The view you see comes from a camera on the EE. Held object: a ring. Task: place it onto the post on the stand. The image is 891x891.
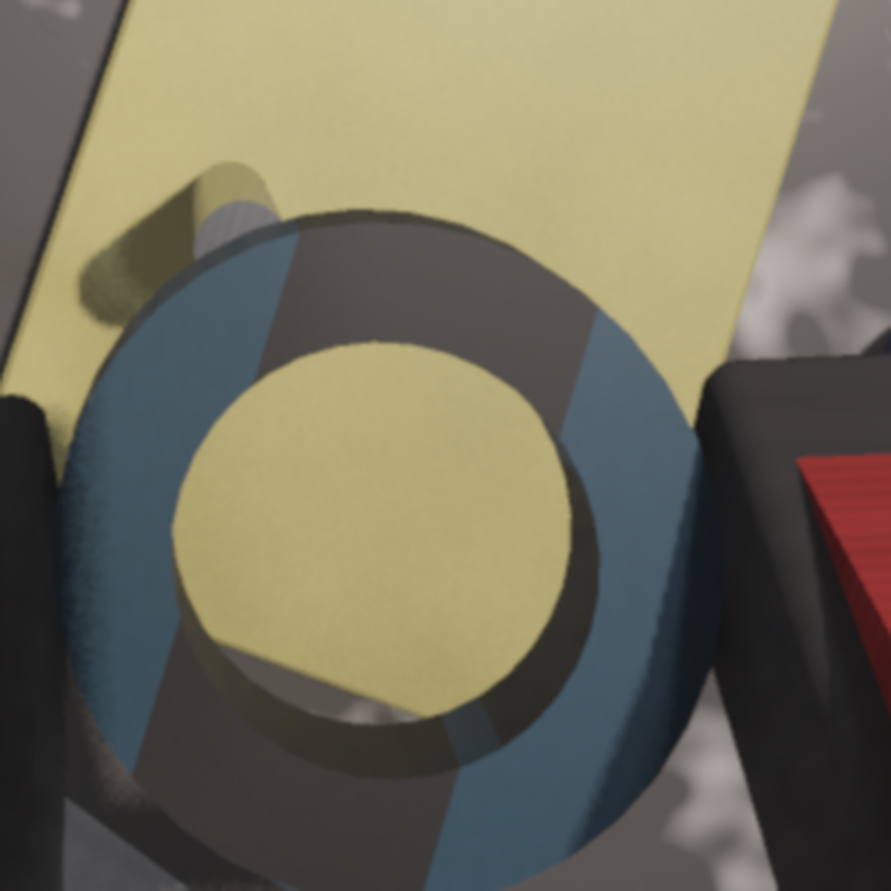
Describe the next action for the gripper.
It's lined up and straight, so guide it straight on.
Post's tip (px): (243, 250)
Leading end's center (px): (369, 520)
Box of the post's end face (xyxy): [194, 200, 292, 299]
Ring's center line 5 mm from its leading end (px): (383, 557)
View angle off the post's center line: 8 degrees

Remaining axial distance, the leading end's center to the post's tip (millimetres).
Hard to tell from nearly end-on: roughly 76 to 93 mm. A side view would settle it.
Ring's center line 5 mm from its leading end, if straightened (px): (383, 557)
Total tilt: 0 degrees
